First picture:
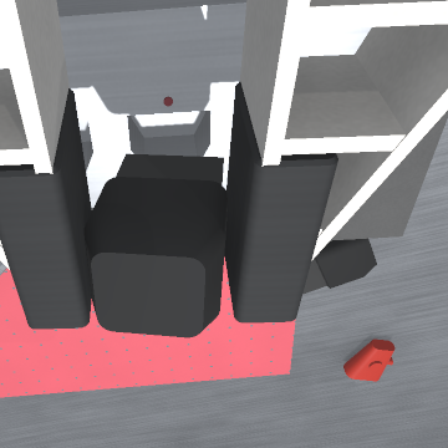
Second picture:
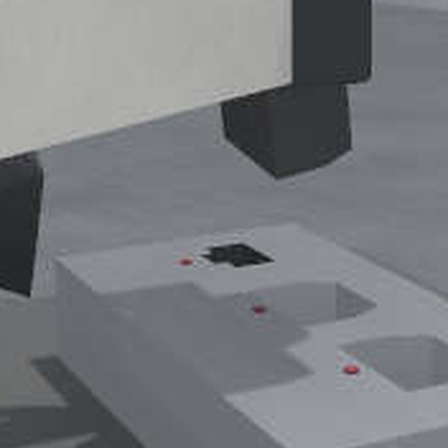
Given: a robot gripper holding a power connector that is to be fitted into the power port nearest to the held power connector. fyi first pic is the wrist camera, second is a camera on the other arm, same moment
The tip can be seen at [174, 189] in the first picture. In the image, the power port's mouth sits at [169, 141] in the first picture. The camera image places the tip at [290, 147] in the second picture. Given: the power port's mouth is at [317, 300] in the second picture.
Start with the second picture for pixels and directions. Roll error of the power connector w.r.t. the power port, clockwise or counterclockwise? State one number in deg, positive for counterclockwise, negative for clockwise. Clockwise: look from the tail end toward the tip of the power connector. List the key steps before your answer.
Across its tip, its midline runs from [249, 159] to [331, 136]
Matched to the power port, that would run from [249, 159] to [331, 135]
So it's rolled about 2° clockwise
Final answer: -2
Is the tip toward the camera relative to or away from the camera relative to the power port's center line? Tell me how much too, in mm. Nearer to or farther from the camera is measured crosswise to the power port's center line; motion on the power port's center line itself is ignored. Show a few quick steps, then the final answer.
The second picture: tip at [290, 147], power port at [317, 300]
The first picture: tip at [174, 189], power port at [169, 141]
Let g be the gap along the axis, d the offset away from the second picture's camera, and s the offset to the right in the second picture
s ≈ -3.8 mm
In the second picture it looks 22.2 mm out along the axis: 0.95 g + 0.32 d = 22.2
In the first picture it looks 0.3 mm across the axis (right is positive): 0.87 d - 0.49 s = 0.3
Solving: g = 24.0 mm, d = -1.8 mm
Final answer: toward, 1.8 mm
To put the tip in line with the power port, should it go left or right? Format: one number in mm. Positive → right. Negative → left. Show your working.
Tip at [290, 147], power port at [317, 300]
Gap along the axis ≈ 24.1 mm
Pushed straight in, it lands at [291, 304]
Its miss has a component of 25.4 px left
Scale that way ≈ 6.61 px/mm
Offset = 25.4 / 6.61 = 3.8 mm
Final answer: 3.8
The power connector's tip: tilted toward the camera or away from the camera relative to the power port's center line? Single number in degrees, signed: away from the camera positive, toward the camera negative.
12
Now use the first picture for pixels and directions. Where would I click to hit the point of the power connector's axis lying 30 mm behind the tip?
[152, 281]
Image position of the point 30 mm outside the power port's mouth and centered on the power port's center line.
[175, 226]
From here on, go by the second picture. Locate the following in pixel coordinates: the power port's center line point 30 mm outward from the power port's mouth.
[316, 106]
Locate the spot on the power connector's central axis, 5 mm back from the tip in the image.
[288, 116]
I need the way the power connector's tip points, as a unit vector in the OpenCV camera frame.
[0.09, 0.95, 0.30]
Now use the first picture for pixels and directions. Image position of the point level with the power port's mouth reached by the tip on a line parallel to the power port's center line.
[170, 124]
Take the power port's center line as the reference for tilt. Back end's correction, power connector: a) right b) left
a
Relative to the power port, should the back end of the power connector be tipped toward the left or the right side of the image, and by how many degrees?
Toward the right side, 8 degrees
